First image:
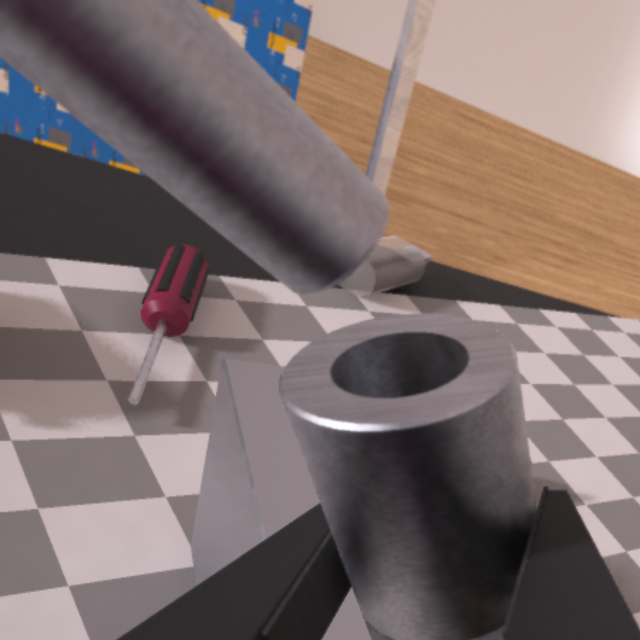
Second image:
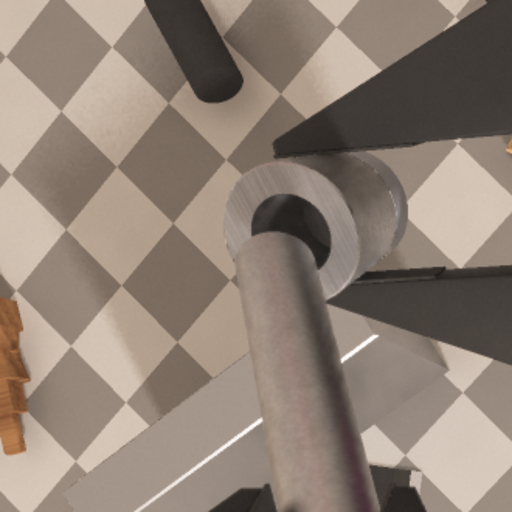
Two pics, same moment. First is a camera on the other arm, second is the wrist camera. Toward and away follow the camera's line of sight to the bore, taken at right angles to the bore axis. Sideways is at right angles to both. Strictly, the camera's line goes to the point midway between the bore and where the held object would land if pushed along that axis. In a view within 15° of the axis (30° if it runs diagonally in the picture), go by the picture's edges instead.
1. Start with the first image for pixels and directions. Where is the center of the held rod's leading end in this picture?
(343, 247)

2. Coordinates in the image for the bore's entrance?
(401, 362)

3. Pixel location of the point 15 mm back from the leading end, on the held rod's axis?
(189, 106)

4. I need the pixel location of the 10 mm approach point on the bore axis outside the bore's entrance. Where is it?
(378, 270)

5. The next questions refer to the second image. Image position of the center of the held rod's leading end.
(275, 262)

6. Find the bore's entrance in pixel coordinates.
(291, 236)

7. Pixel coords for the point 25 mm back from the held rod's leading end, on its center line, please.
(297, 365)

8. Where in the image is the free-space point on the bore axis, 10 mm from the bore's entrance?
(272, 245)

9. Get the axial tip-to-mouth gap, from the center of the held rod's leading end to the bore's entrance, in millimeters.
12.4

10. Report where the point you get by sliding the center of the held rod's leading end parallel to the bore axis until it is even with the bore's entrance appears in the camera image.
(298, 250)

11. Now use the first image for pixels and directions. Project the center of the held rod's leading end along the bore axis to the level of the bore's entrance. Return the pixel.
(375, 365)

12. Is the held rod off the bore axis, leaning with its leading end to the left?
No

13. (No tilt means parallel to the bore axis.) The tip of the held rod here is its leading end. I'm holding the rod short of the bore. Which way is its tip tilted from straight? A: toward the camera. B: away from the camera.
B
